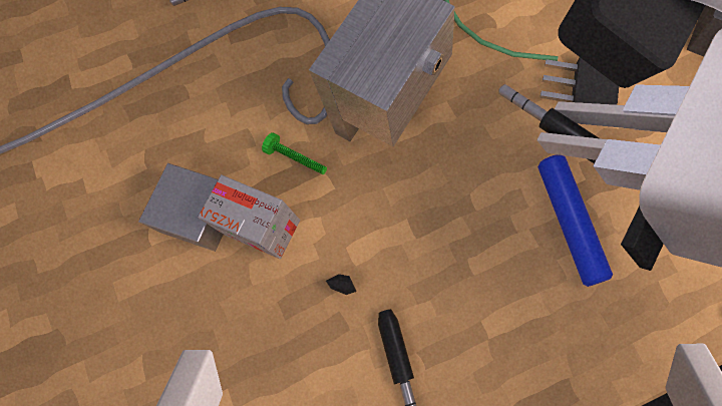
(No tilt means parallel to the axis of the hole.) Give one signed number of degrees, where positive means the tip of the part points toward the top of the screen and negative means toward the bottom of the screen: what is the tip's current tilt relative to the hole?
6.1
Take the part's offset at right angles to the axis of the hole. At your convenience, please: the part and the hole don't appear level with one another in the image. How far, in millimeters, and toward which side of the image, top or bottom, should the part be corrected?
Toward the bottom, 4 mm
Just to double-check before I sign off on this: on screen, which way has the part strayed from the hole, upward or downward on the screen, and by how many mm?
Upward, 4 mm
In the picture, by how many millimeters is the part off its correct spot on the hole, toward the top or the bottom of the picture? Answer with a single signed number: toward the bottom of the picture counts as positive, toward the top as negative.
-4 mm
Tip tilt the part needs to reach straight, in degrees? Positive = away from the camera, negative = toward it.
-11.7°
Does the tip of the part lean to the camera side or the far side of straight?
It leans to the far side, by 11.7°.
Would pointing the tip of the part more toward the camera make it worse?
No
